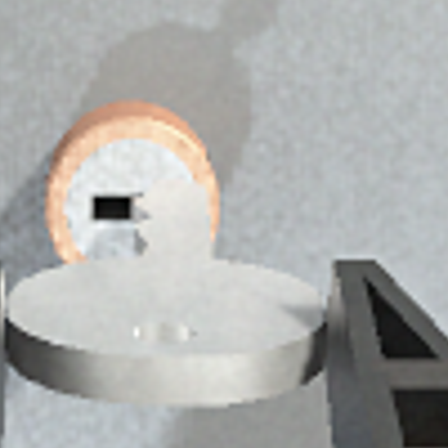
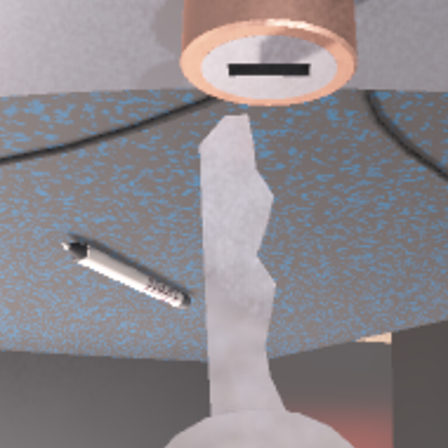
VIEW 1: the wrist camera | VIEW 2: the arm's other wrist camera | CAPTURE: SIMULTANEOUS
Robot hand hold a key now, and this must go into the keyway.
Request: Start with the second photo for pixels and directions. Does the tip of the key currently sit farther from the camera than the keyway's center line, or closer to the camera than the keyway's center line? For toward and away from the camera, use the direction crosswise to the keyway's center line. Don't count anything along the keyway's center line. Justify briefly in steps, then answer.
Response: The second photo: tip at (236, 119), keyway at (269, 69)
The first photo: tip at (167, 189), keyway at (132, 207)
Let g be the gap along the axis, d the offset away from the second photo's camera, and s the offset to the right in the second photo
s ≈ -3.2 mm
In the second photo it looks 5.0 mm out along the axis: 0.88 g + 0.48 d + 0.01 s = 5.0
In the first photo it looks -1.3 mm out along the axis: 0.24 g - 0.96 d - 0.12 s = -1.3
Solving: g = 4.2 mm, d = 2.8 mm
Final answer: Farther
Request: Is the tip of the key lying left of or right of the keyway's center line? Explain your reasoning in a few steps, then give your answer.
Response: Tip at (236, 119), keyway at (269, 69)
Gap along the axis ≈ 4.2 mm
Pushed straight in, it lands at (237, 82)
Its miss has a component of 32.2 px left
Scale that way ≈ 9.9 px/mm
Offset = 32.2 / 9.9 = 3.3 mm
Final answer: Left
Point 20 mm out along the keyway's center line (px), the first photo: (139, 265)
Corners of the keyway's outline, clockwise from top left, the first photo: (92, 194), (173, 194), (173, 221), (92, 221)
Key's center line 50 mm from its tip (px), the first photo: (164, 373)
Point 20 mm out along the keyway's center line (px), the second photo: (270, 264)
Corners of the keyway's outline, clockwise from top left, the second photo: (227, 63), (311, 63), (309, 75), (228, 75)
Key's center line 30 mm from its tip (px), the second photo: (252, 422)
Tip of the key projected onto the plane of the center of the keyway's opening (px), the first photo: (165, 179)
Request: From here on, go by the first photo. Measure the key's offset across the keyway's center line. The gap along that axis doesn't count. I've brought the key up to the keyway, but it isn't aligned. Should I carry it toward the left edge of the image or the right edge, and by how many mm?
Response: The left edge, 3.3 mm
